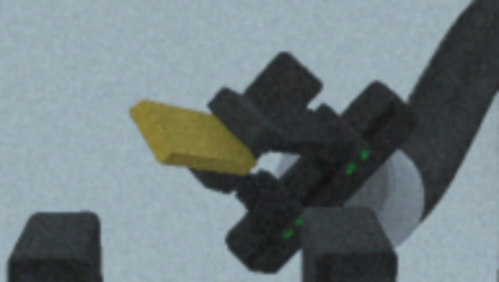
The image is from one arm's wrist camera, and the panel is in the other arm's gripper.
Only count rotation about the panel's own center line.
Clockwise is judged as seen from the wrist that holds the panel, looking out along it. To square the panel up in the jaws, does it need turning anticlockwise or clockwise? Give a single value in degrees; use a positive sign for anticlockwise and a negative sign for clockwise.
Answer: -13
